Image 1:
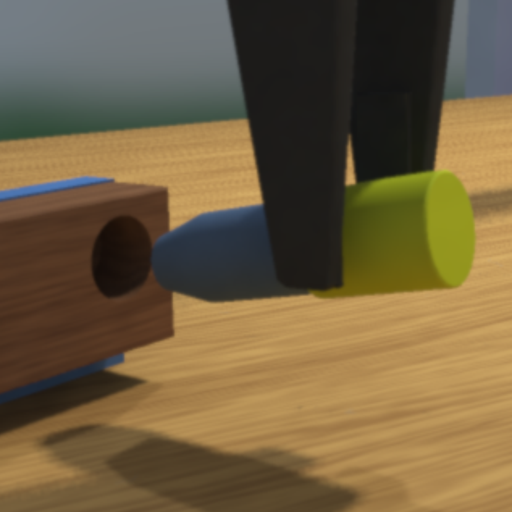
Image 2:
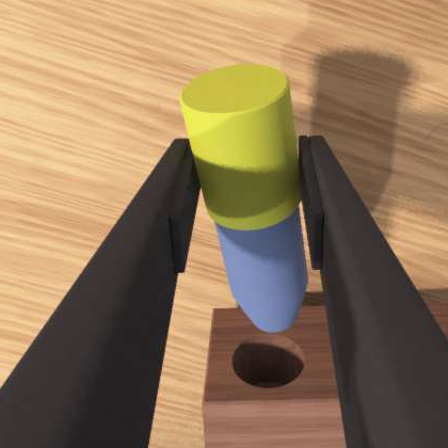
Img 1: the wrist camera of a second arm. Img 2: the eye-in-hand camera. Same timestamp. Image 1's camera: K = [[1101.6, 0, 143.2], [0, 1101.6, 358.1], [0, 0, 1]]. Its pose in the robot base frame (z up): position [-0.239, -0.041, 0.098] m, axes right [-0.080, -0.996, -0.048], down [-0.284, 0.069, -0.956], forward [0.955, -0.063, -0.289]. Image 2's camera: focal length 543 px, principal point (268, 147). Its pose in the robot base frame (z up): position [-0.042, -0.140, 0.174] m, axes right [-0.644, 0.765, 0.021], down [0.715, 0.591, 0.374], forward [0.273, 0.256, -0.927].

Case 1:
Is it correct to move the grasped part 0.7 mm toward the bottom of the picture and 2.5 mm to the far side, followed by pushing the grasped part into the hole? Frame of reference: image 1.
Not yet. Tilt the grasped part's back end 12° toward the bottom of the picture and 4° to the near side, pivoting on its tip. Then make that move, and slide it straight in.
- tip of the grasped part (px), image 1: (169, 262)
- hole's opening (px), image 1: (122, 258)
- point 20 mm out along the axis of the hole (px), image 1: (176, 266)
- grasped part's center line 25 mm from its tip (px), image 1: (249, 253)
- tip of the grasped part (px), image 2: (274, 312)
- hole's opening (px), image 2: (268, 359)
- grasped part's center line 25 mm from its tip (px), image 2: (263, 252)
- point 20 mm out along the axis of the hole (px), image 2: (267, 308)
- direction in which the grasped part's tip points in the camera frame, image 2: [0.13, 0.83, 0.54]
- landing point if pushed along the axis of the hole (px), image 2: (275, 362)
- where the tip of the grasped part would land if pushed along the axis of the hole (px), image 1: (116, 254)
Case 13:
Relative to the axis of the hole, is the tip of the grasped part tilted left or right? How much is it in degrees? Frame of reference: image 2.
7° right
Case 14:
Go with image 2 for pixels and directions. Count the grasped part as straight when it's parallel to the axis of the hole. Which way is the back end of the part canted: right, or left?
It's canted left.
